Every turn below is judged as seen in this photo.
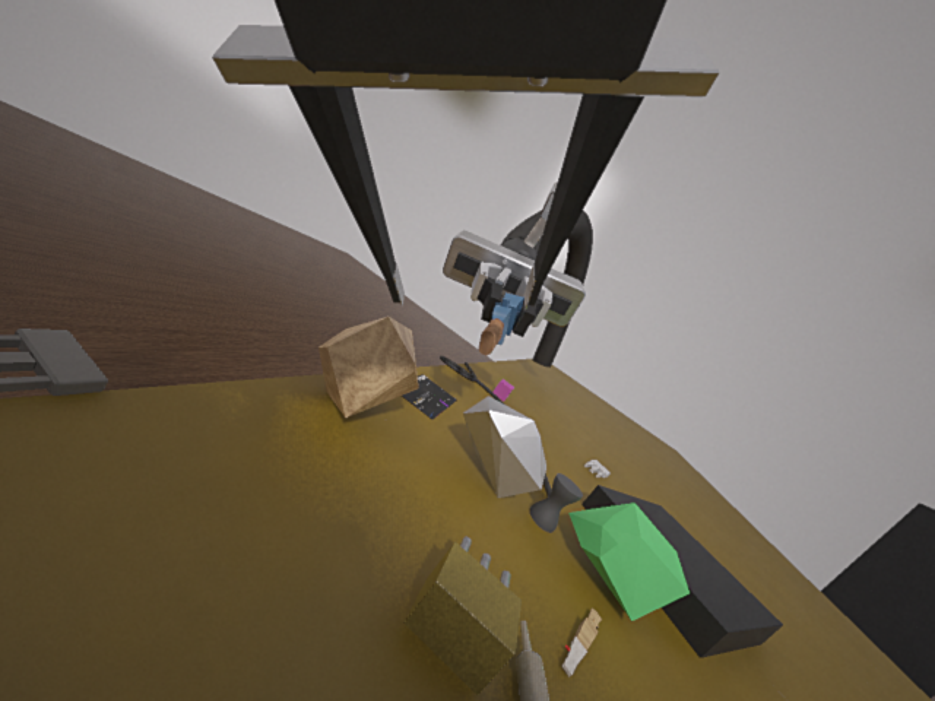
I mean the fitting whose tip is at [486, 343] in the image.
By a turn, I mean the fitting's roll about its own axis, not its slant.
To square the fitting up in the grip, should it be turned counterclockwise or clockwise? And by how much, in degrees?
Clockwise, 13.2 degrees
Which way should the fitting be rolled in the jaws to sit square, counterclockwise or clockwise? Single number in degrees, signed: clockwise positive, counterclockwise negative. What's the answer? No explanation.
13.2
